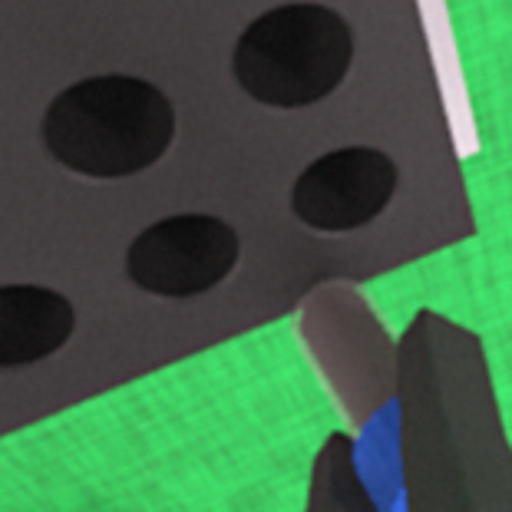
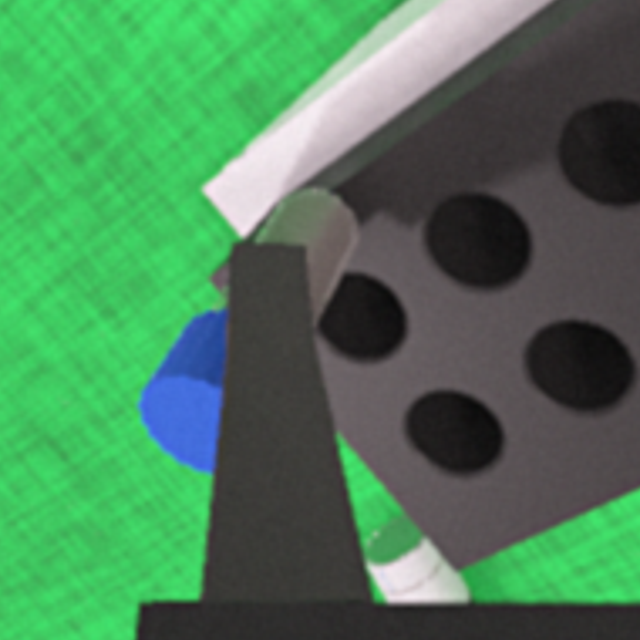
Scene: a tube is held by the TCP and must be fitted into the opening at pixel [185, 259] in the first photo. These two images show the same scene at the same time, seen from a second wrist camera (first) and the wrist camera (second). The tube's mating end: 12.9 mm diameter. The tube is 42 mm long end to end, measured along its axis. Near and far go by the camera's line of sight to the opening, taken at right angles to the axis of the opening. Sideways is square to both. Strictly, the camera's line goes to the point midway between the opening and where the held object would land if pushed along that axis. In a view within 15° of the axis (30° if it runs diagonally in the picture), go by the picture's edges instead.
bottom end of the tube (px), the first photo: [329, 311]
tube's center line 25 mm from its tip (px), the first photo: [395, 413]
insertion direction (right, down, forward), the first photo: [-0.37, -0.60, 0.71]
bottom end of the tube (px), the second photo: [319, 221]
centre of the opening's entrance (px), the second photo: [476, 243]
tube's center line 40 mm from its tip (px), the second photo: [206, 416]
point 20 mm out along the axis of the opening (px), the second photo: [446, 311]
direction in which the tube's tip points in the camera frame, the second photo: [0.32, -0.50, 0.81]
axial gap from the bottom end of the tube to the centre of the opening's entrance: 4.6 mm
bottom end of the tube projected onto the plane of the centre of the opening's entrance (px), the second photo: [329, 208]
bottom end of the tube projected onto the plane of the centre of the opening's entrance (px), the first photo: [321, 291]

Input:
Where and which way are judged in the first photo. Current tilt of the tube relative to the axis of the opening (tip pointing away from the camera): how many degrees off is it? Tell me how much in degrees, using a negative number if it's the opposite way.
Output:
7.9

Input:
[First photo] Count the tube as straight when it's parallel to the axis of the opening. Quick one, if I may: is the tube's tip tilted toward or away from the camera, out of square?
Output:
Away

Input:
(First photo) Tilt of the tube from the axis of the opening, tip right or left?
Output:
left

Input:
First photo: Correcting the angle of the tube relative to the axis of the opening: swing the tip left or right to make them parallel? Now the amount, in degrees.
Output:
right, 6.7 deg

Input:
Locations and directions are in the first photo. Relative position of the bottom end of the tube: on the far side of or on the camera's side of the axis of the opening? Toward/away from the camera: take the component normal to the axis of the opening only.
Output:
far side

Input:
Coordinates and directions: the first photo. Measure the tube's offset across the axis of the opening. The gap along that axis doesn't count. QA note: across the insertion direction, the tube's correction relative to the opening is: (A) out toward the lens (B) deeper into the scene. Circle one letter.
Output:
A

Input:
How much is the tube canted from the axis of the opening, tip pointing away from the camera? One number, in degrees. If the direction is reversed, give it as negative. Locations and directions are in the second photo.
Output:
-9.6

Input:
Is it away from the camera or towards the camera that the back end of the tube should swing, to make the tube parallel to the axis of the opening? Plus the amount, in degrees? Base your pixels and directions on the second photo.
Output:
towards, 9.6 deg
